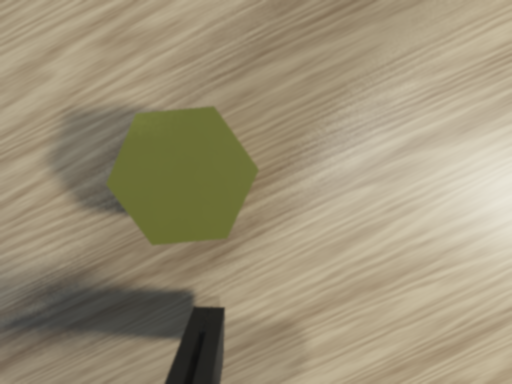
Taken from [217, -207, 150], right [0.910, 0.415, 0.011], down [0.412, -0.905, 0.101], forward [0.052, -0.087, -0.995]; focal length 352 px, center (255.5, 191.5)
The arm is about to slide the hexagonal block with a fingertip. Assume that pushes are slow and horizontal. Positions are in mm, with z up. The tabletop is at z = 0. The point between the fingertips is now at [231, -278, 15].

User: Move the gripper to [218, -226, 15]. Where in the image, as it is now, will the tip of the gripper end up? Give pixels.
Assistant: [233, 202]

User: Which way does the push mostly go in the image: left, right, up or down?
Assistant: up

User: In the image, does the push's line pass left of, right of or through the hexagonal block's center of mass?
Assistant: Right of it

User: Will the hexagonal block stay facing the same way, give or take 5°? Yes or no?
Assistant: No
